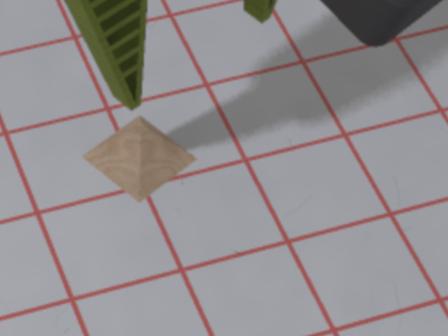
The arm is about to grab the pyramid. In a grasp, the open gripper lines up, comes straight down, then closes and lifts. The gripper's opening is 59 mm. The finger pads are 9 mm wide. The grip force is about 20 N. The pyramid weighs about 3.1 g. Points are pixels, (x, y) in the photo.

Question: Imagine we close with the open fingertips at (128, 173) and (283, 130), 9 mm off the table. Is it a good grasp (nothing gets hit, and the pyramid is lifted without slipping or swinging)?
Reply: No.
